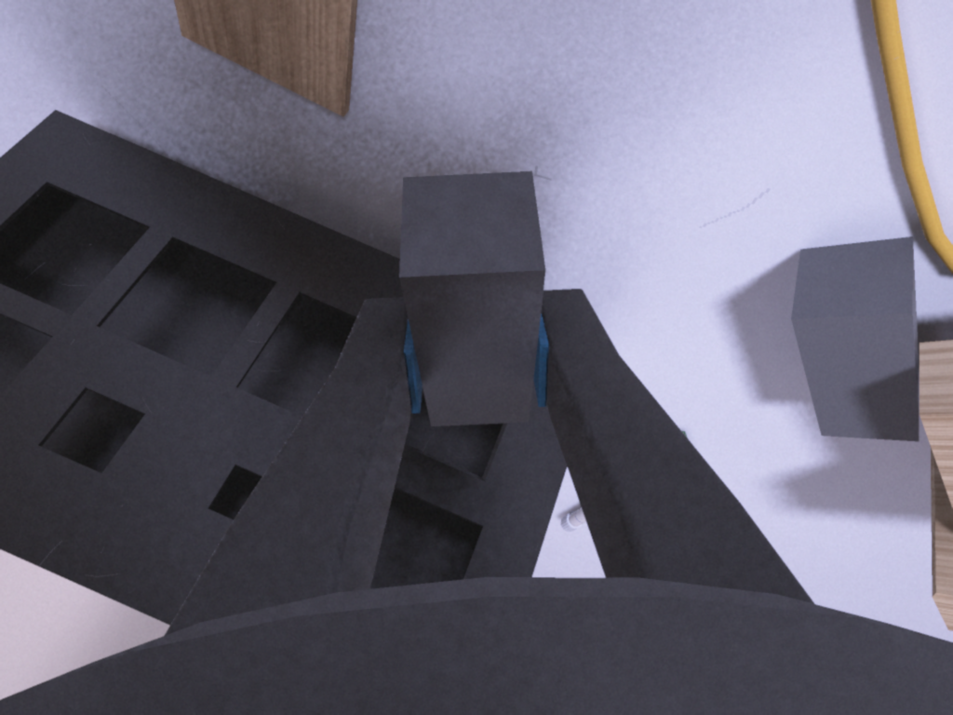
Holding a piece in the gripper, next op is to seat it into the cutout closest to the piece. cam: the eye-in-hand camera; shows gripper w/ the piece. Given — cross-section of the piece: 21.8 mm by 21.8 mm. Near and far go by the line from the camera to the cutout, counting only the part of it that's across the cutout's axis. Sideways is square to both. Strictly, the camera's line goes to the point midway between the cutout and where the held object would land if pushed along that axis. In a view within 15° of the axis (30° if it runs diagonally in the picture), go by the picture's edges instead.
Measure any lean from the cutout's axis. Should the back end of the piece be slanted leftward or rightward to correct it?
It should be slanted rightward.
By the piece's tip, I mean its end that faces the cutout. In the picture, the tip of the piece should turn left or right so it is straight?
left
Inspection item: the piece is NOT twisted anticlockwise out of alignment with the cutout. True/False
False
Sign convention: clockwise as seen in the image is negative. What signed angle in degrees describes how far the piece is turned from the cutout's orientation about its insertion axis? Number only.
23
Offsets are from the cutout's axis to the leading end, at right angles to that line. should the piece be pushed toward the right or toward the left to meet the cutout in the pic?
toward the left
